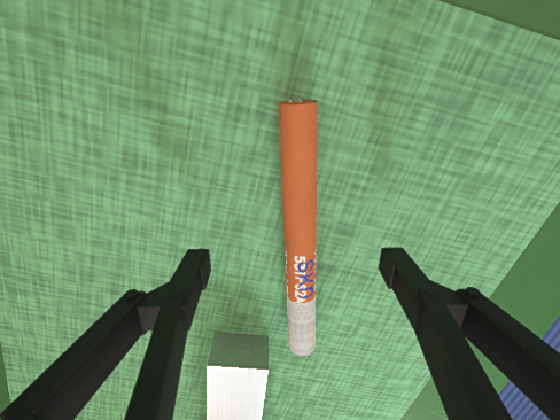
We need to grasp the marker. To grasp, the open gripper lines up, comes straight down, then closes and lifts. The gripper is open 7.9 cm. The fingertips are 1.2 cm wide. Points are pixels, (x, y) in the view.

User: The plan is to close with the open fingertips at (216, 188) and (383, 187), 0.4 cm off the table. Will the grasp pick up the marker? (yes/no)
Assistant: yes
